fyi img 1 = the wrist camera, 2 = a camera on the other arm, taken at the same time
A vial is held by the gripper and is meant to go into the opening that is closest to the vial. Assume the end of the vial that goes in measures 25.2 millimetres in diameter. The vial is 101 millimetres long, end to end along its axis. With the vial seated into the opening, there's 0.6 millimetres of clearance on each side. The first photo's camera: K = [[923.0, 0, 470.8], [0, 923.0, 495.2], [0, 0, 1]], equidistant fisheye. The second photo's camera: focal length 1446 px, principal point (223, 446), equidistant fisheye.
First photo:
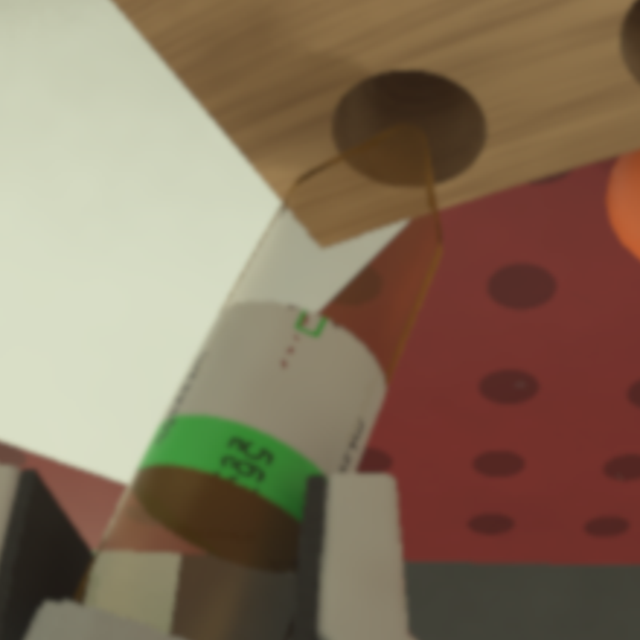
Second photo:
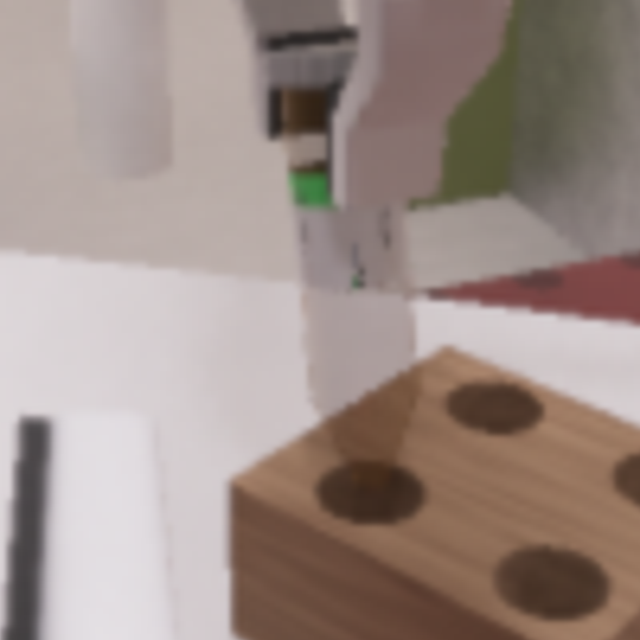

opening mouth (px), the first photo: (408, 131)
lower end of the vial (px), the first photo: (409, 138)
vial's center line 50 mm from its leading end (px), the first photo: (295, 365)
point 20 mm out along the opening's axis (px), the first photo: (402, 212)
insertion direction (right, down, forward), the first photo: [0.00, -0.88, 0.48]
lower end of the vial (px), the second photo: (371, 485)
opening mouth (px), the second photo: (370, 492)
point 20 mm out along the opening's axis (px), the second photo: (374, 419)
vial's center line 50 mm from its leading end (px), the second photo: (355, 276)
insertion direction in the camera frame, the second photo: [0.02, 0.83, 0.55]
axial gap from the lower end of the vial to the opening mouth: 1.9 mm
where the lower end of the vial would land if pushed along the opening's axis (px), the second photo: (371, 492)
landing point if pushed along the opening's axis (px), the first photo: (409, 131)

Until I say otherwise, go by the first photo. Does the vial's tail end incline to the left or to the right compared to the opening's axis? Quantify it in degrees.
left, 15.1°

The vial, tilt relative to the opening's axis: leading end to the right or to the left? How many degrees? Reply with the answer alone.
right, 15.1°
